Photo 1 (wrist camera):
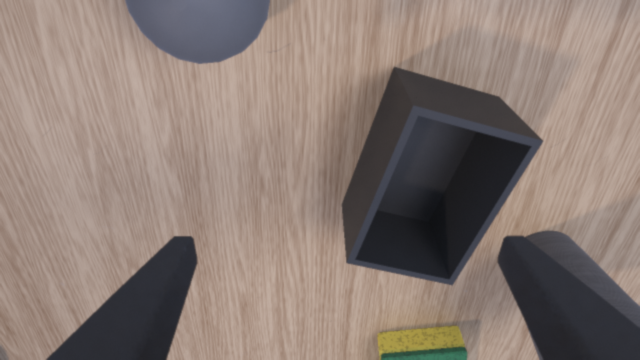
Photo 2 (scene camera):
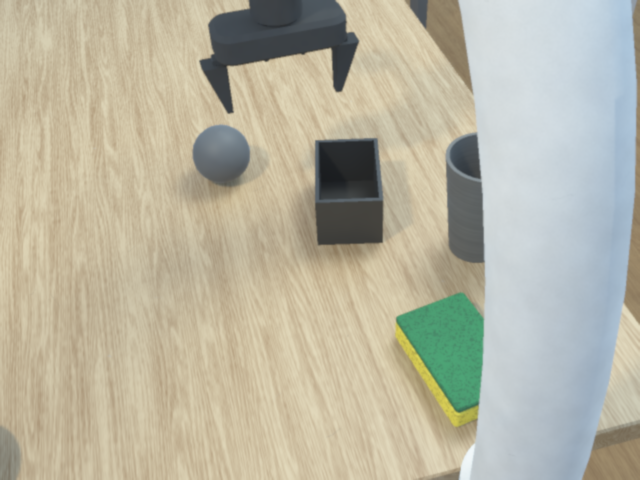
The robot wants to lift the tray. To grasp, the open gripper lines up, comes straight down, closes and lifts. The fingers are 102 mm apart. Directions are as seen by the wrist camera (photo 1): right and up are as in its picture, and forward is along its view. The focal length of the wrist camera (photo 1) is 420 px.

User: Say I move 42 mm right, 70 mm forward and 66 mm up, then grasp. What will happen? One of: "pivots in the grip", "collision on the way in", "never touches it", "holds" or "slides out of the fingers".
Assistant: slides out of the fingers

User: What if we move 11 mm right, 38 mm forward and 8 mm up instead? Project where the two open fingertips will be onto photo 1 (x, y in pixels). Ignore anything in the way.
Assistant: (247, 215) and (487, 215)

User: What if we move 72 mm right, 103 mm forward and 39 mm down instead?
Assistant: (372, 287) and (548, 287)

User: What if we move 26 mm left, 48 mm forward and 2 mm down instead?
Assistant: (169, 235) and (396, 235)

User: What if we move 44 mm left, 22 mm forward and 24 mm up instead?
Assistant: (99, 176) and (363, 176)

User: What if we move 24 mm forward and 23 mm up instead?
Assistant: (213, 180) and (474, 180)

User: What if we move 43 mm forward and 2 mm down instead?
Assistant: (224, 237) and (457, 237)

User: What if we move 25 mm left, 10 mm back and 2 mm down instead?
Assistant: (107, 259) and (434, 258)

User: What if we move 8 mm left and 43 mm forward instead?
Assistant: (207, 232) and (440, 232)
